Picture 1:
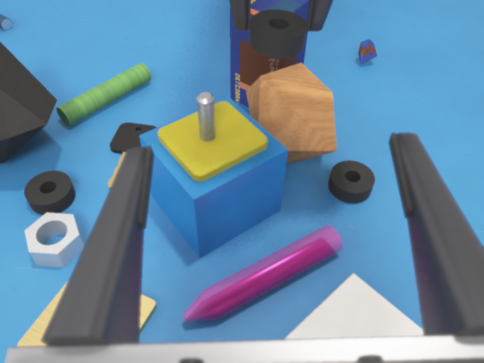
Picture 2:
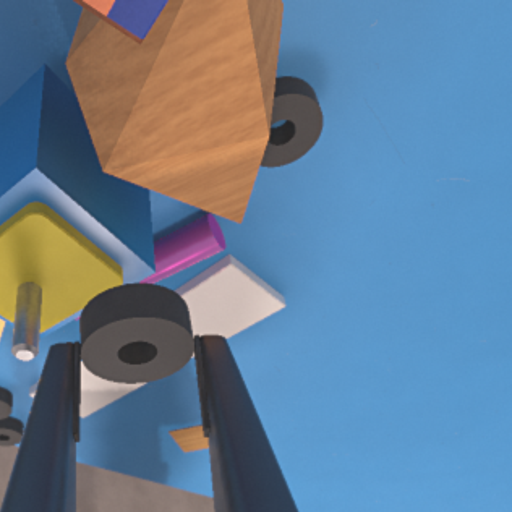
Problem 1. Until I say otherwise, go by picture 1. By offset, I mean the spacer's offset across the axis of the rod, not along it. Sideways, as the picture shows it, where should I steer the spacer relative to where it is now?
Further left

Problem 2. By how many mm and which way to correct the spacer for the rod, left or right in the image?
33 mm left

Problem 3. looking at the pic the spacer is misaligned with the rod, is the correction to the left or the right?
to the left

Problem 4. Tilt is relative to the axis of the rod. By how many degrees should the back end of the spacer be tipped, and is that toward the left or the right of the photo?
2°, toward the left.

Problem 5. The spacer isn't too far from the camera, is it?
Yes, it is.

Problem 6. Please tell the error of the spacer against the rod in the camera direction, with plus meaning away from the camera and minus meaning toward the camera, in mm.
+28 mm
